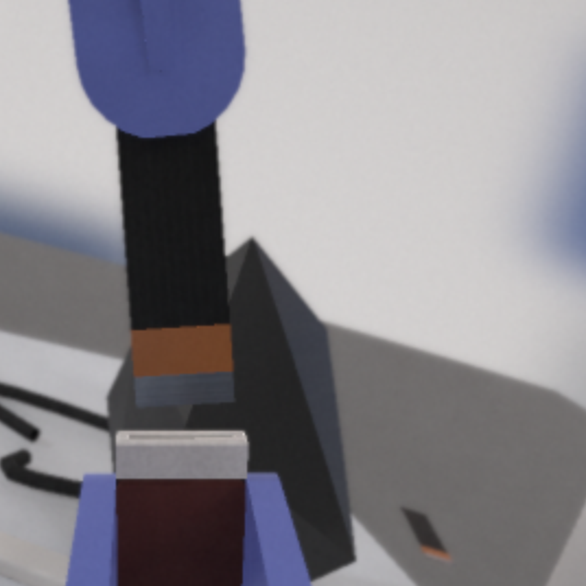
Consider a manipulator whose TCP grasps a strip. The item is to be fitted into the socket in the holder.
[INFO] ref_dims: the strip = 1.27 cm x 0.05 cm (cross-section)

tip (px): [185, 404]
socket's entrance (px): [181, 435]
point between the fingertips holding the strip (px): [168, 134]
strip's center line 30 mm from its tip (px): [169, 169]
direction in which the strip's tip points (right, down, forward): [0.07, 0.98, 0.17]
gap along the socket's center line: 3 mm
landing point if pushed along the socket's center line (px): [185, 426]
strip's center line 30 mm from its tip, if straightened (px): [187, 168]
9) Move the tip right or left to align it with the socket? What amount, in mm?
0 mm
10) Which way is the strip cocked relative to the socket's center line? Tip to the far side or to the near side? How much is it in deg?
near side, 6.6 degrees
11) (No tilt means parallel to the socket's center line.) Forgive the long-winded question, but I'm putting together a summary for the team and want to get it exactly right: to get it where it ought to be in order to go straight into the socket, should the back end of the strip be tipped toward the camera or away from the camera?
Toward
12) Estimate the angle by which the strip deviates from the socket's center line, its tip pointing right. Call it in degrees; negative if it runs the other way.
+4.4
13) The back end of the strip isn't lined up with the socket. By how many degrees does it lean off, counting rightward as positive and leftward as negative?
-4.4°
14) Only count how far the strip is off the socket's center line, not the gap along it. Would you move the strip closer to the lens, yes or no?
Yes
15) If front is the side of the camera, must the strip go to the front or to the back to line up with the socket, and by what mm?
To the front, 4 mm.
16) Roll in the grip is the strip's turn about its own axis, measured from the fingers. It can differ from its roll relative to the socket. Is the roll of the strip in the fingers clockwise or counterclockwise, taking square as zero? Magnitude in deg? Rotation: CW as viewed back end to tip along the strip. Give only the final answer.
clockwise, 3.4 degrees
